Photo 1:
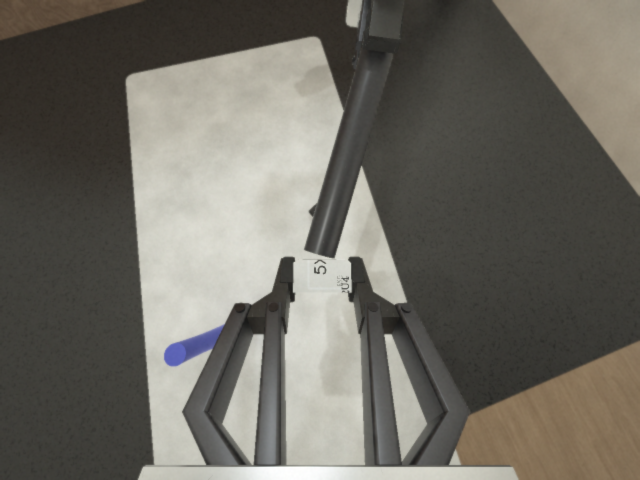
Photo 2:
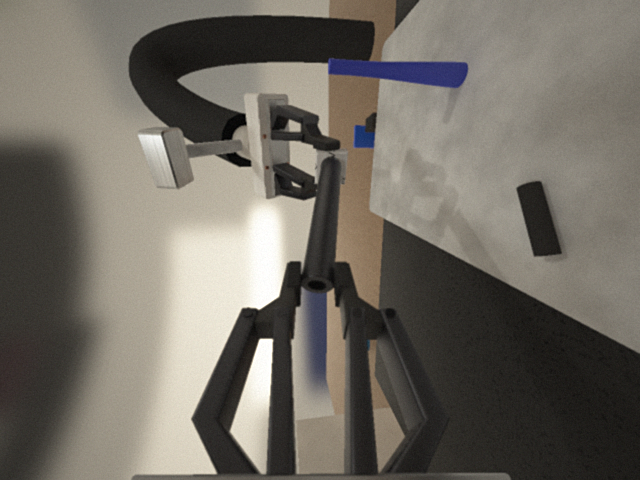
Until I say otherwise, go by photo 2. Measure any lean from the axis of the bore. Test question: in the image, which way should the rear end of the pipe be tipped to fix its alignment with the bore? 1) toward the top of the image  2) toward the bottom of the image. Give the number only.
1
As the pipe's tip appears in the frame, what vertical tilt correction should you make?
Tip tilted down
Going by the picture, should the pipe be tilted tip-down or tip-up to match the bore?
tip-down
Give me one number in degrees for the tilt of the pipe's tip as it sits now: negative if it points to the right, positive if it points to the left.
-4°
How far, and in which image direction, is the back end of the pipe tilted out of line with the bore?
4° to the left
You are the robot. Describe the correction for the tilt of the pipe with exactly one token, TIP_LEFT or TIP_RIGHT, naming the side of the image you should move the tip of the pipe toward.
TIP_LEFT
